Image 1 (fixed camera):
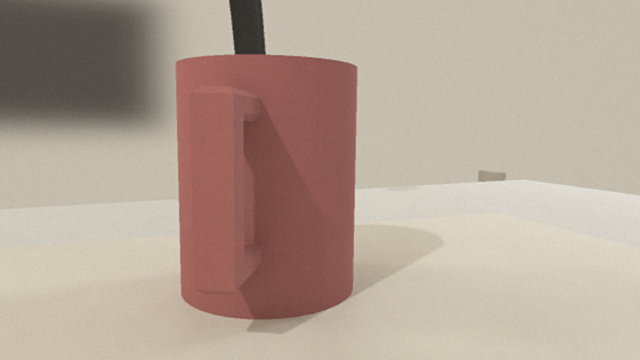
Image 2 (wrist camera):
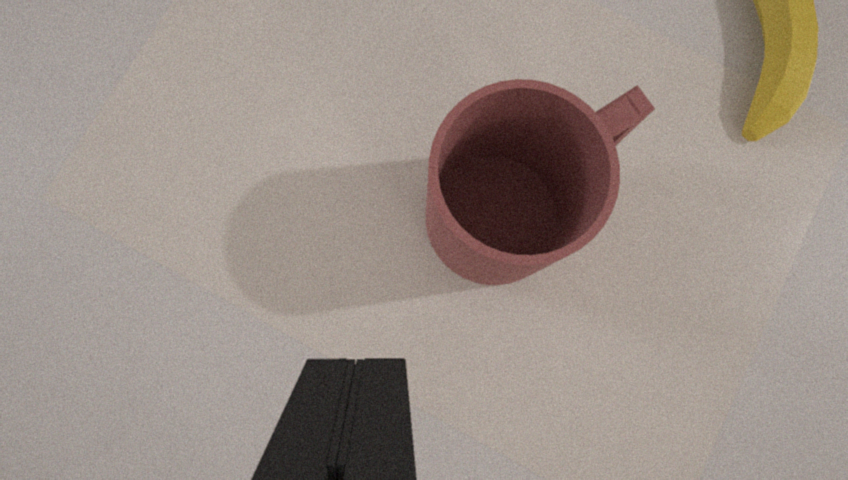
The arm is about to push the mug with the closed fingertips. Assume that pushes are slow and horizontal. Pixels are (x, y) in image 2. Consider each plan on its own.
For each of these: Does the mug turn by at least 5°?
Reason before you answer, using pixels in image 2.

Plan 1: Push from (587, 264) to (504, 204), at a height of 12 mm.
Center of mass: (515, 193)
The line of the push goes through the center of mass.
That leaves almost no lever to turn it.
Answer: No.

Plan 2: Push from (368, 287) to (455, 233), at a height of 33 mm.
Center of mass: (515, 193)
The line of the push goes through the center of mass.
That leaves almost no lever to turn it.
Answer: No.
